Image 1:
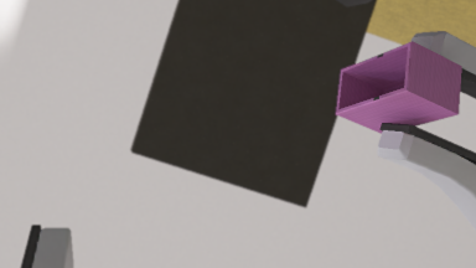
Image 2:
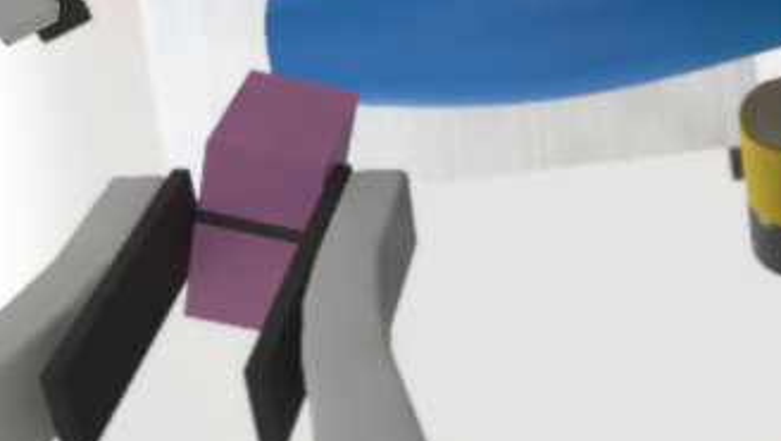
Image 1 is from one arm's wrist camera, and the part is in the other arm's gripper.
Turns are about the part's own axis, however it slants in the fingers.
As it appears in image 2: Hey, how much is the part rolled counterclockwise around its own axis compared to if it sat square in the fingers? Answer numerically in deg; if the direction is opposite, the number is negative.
-17
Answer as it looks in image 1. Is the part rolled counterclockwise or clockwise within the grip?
Counterclockwise
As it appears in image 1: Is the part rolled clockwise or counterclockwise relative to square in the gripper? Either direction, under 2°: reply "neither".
Counterclockwise
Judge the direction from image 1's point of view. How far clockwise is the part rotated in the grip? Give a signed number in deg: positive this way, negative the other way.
-17
